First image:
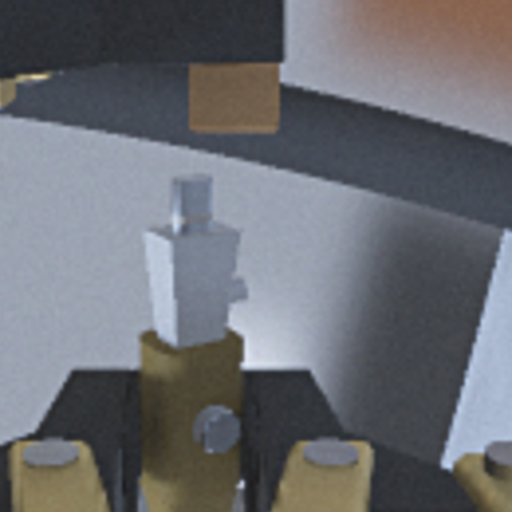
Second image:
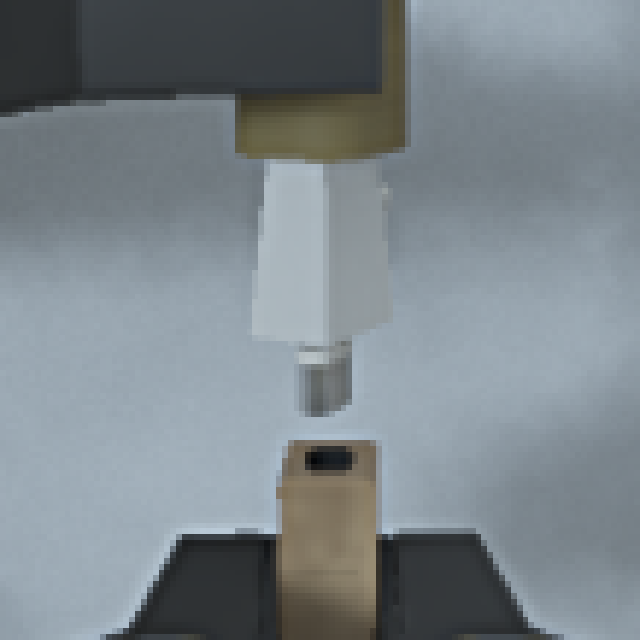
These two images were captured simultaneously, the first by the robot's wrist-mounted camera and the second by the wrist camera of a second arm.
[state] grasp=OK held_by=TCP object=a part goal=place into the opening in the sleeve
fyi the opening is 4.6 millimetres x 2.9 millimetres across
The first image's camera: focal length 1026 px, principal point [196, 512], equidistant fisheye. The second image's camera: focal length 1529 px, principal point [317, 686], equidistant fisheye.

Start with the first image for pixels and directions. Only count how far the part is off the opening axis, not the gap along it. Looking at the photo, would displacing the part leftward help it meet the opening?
No
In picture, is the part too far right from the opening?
No
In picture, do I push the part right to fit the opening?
Yes
